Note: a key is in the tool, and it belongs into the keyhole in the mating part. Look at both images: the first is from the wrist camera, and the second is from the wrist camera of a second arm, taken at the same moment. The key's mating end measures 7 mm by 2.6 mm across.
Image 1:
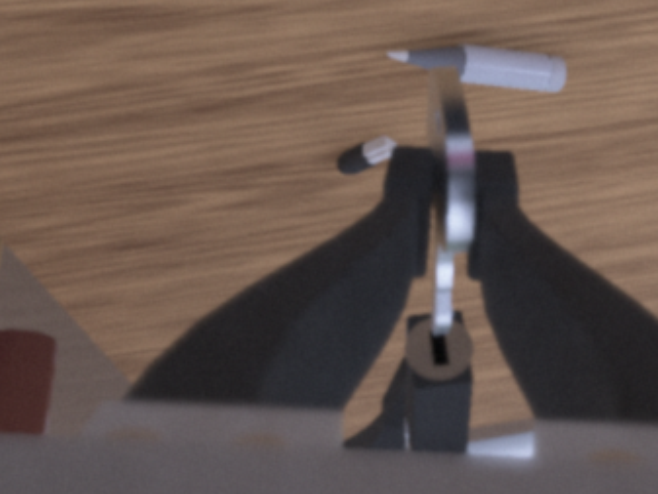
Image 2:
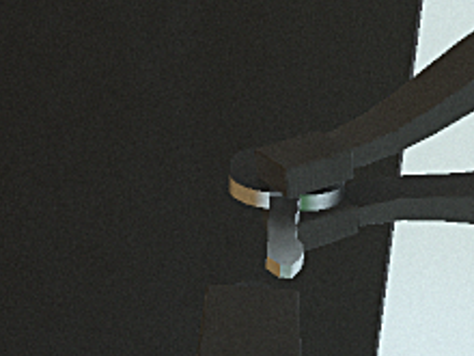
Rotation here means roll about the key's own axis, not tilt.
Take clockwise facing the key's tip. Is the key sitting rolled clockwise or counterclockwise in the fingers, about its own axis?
clockwise

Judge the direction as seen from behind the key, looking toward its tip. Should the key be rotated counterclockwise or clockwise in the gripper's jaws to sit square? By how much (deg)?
clockwise, 10.2°

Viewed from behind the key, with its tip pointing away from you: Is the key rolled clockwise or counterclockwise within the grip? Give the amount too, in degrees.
counterclockwise, 10.2°

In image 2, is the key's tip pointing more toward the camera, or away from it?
toward
